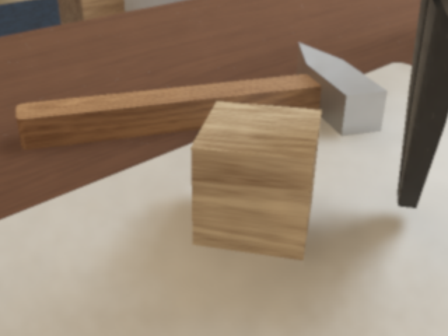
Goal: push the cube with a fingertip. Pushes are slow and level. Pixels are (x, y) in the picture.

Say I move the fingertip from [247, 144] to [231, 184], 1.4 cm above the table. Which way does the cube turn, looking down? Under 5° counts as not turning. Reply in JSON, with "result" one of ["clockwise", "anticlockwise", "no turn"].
{"result": "anticlockwise"}
